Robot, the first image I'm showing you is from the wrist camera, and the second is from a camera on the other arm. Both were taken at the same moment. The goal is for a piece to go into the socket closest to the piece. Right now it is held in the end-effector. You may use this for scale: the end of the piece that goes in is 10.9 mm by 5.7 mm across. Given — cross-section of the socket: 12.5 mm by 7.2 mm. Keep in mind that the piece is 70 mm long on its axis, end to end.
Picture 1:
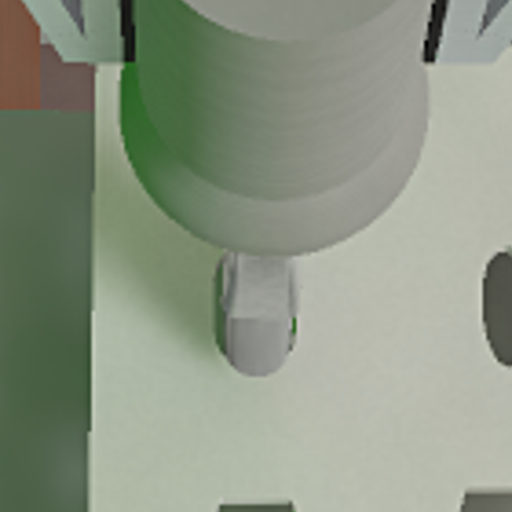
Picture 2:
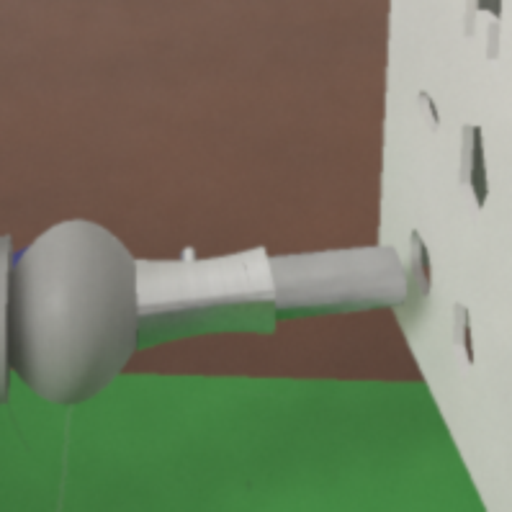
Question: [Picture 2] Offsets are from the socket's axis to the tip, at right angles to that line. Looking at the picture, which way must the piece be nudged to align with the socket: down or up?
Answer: Up
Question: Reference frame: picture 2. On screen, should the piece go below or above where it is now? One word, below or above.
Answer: above
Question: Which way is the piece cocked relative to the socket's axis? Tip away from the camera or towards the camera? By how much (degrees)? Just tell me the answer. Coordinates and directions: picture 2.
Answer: 0°
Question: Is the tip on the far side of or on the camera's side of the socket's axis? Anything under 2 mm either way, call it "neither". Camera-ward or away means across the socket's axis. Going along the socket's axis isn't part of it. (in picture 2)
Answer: camera's side
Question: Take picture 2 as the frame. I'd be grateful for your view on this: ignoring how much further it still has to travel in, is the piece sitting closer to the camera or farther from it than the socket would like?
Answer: closer
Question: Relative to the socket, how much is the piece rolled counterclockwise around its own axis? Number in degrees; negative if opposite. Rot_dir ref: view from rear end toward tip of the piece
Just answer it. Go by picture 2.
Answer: -3
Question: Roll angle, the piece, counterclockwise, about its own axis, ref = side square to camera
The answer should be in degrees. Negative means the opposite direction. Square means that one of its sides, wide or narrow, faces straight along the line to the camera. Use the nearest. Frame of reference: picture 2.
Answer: -29
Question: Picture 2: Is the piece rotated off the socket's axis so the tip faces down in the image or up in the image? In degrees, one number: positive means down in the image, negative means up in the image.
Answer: 0
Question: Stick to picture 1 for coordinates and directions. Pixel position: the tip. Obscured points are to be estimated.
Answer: (257, 321)
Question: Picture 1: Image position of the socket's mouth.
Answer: (255, 304)
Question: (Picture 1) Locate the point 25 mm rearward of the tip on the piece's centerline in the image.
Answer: (266, 199)
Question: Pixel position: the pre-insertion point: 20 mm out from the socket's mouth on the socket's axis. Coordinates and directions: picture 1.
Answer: (261, 210)
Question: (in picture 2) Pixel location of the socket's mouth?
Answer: (420, 262)
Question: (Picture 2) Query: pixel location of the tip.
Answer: (397, 274)
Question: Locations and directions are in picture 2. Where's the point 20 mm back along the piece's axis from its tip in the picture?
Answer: (247, 291)
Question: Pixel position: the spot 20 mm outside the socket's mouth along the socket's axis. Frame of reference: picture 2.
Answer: (275, 278)
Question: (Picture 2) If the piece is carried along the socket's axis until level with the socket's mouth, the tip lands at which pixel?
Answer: (425, 271)
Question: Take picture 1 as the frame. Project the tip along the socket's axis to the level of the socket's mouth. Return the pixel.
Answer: (256, 337)
